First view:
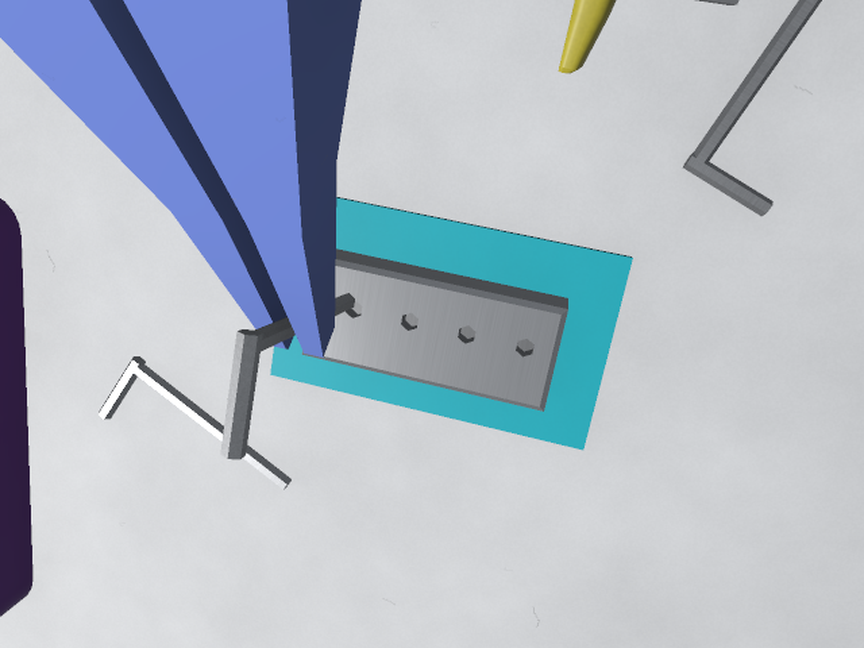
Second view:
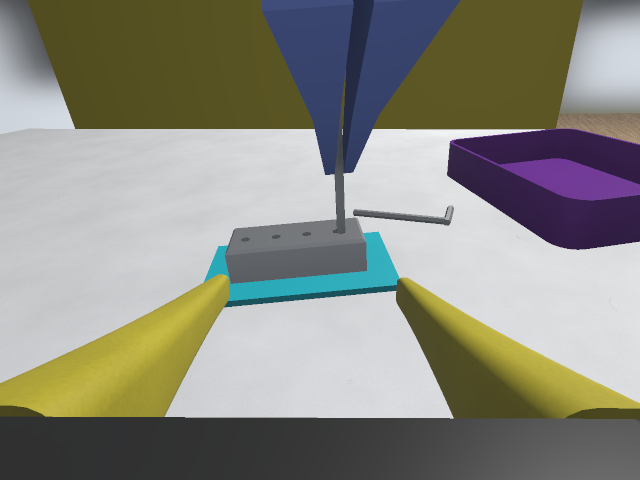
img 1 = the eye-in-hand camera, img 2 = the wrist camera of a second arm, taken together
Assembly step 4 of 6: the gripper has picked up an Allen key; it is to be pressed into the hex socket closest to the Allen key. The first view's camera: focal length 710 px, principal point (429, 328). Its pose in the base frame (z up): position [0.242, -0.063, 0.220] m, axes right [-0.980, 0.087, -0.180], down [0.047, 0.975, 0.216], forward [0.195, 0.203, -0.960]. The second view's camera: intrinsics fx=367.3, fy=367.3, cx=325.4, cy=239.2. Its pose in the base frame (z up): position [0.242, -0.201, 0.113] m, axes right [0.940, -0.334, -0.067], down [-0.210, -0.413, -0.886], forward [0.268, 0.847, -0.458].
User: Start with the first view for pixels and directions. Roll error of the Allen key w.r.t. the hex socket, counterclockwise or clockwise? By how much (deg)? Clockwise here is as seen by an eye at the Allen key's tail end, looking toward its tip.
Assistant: 0°

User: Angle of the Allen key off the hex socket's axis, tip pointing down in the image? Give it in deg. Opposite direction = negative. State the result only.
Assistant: 3

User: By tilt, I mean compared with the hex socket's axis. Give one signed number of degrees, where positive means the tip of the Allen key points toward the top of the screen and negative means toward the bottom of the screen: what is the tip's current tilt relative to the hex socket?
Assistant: -3

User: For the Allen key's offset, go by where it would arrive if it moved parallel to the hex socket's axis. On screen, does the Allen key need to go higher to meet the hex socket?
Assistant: No

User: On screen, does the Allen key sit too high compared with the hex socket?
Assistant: Yes
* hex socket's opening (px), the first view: (353, 309)
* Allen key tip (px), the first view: (347, 301)
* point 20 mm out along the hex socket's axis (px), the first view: (332, 323)
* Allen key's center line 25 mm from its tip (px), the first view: (319, 313)
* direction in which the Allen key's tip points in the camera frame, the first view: [0.18, -0.17, 0.97]
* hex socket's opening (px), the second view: (337, 231)
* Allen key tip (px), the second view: (341, 232)
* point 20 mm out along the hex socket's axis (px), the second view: (335, 197)
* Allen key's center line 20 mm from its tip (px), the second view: (339, 198)
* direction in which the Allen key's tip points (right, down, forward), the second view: [0.05, 0.86, 0.50]
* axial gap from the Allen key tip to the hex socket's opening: 0.3 mm
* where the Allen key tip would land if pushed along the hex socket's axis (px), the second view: (341, 232)
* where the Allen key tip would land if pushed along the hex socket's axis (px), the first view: (348, 301)

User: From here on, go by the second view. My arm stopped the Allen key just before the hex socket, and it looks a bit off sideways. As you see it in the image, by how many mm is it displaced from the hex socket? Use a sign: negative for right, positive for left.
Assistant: -2.2 mm

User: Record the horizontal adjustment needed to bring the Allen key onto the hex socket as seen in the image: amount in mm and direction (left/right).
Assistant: 2.2 mm left

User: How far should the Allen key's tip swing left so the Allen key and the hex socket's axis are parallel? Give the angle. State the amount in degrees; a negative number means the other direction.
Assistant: -1
